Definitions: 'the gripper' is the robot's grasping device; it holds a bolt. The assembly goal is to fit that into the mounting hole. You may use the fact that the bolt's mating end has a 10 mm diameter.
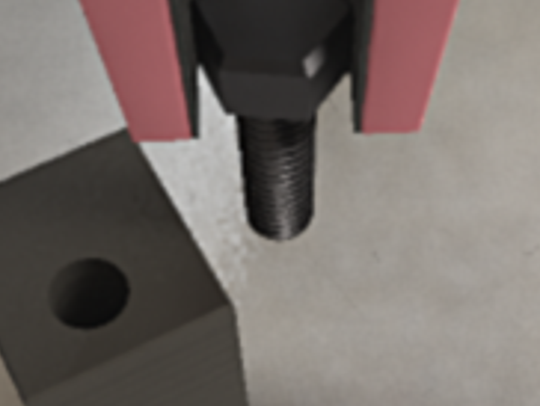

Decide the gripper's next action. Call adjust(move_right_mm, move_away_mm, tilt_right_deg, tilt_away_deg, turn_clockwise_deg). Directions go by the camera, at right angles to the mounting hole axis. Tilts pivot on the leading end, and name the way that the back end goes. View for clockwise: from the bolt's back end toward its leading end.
adjust(-28.0, -6.7, 0, 2, 0)

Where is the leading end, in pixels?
[279, 211]

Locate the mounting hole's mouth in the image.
[88, 293]

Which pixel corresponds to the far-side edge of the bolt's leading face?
[272, 183]

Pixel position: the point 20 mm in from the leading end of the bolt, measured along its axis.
[275, 115]

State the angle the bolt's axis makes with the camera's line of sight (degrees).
33°

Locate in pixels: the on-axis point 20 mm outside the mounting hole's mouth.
[50, 202]

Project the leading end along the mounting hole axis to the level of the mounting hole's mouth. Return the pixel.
[279, 213]

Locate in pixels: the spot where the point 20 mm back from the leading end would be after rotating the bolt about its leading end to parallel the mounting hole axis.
[275, 109]

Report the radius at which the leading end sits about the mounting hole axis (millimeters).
28.8 mm
